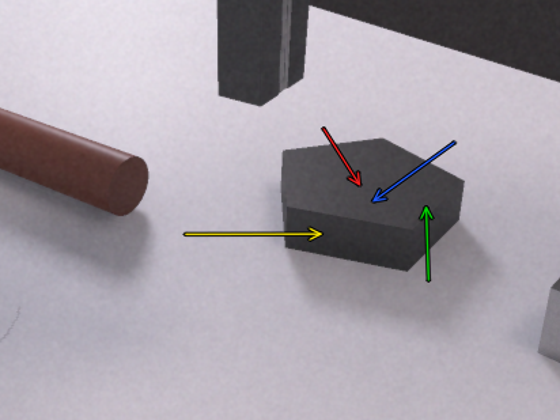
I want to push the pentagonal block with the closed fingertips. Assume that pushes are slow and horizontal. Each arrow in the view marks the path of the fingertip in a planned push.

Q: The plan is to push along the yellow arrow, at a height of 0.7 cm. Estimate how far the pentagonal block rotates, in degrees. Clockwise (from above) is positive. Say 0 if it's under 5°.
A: -19
